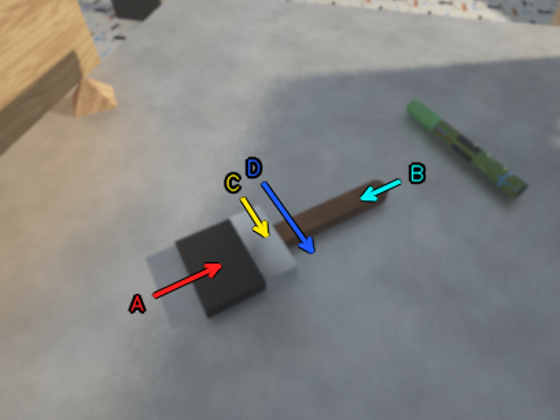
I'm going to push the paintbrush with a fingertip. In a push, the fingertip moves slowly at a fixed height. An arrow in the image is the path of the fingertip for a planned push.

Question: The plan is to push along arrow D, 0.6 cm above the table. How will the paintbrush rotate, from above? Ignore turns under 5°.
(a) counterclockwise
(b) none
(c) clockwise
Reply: c
